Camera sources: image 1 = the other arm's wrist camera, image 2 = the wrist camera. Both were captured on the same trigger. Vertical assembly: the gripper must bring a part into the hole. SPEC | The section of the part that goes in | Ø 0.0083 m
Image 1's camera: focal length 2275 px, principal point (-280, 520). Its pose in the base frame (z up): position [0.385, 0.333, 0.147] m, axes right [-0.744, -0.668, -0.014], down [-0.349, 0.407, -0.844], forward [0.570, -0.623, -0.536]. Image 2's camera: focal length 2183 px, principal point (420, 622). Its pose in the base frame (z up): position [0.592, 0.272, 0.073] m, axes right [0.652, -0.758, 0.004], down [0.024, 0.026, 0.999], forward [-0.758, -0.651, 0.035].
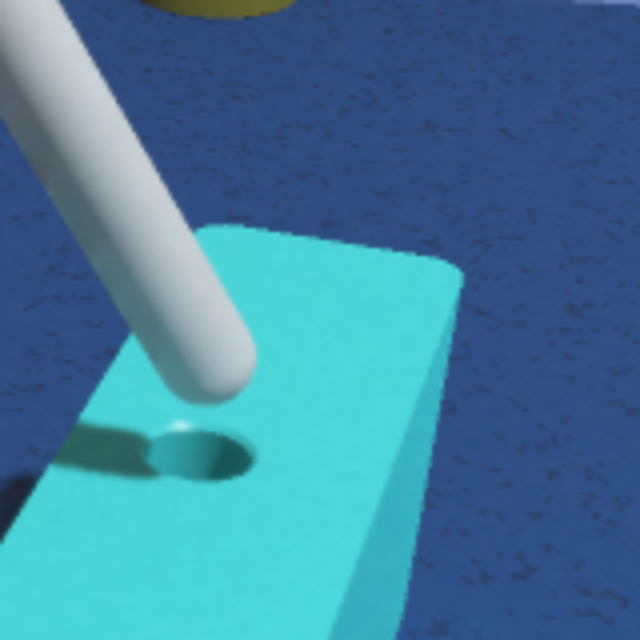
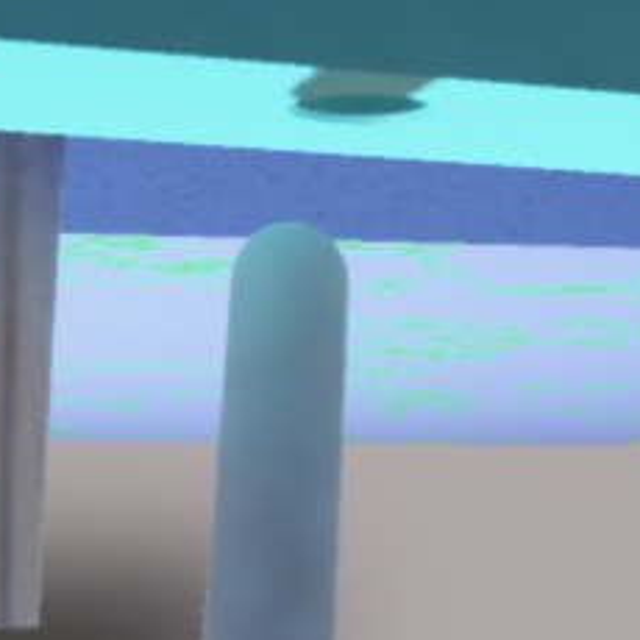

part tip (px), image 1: (227, 393)
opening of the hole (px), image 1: (198, 451)
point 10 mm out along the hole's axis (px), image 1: (209, 352)
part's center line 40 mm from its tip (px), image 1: (4, 17)
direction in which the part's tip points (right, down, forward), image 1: [0.54, 0.71, 0.46]
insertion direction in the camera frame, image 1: [0.01, 0.84, 0.54]
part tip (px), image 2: (292, 237)
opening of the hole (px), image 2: (362, 110)
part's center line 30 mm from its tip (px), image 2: (270, 603)
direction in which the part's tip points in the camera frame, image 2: [0.02, -0.87, 0.49]
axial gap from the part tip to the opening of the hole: 9 mm
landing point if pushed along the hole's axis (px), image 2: (292, 112)
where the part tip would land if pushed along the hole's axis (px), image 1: (216, 480)

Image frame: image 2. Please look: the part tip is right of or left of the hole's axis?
left

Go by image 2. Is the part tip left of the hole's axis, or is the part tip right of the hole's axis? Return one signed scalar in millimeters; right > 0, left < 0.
-5

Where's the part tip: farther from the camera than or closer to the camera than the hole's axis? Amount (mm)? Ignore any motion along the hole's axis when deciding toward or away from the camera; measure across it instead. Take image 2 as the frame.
farther, 1 mm

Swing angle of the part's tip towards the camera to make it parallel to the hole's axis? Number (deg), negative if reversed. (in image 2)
+32

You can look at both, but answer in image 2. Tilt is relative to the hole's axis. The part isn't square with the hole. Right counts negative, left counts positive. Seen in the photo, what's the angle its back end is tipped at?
2°

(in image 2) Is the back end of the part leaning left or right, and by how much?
Left, 2°
